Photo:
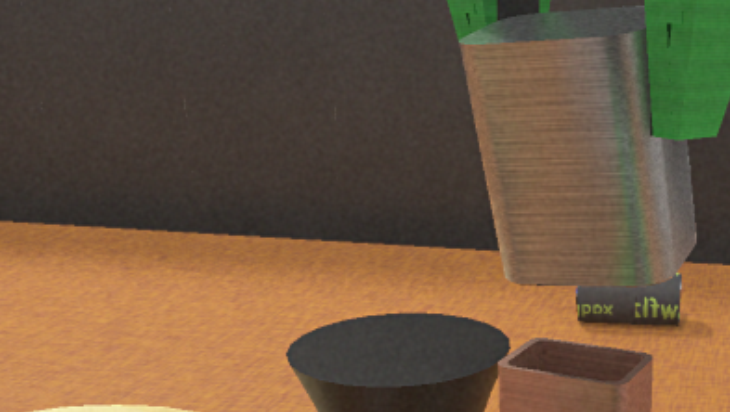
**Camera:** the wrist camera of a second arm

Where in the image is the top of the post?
(576, 359)
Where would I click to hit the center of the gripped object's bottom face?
(601, 258)
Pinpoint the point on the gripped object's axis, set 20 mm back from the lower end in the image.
(582, 125)
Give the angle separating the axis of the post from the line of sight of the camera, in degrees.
69
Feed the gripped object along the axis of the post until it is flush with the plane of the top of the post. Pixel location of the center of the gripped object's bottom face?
(600, 344)
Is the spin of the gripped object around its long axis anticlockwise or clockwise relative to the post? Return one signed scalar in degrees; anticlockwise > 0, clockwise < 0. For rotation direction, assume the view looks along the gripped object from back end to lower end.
2
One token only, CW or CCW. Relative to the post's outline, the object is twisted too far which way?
CCW
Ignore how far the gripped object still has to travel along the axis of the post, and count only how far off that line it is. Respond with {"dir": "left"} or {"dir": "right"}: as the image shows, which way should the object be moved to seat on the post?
{"dir": "left"}
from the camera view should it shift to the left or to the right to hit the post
to the left
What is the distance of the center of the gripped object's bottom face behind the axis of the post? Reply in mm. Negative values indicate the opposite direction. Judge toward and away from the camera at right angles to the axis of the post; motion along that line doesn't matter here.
7.0
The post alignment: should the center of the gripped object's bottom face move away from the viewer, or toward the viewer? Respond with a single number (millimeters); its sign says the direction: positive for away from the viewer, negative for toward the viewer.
-7.0
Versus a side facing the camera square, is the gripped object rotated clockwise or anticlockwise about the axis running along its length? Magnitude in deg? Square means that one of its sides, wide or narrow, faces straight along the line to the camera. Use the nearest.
22° clockwise
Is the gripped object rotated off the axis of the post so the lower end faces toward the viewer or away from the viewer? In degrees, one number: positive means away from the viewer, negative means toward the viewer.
7
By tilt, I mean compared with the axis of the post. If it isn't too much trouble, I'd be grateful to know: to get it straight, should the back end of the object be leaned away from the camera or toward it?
Away
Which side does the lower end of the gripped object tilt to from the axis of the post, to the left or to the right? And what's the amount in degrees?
9° right
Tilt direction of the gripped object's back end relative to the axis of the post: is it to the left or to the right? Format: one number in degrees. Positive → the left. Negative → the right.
9
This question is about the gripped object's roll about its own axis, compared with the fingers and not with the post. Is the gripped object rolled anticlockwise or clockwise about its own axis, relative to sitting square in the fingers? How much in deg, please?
24° anticlockwise
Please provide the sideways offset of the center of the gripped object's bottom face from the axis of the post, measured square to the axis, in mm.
7.8
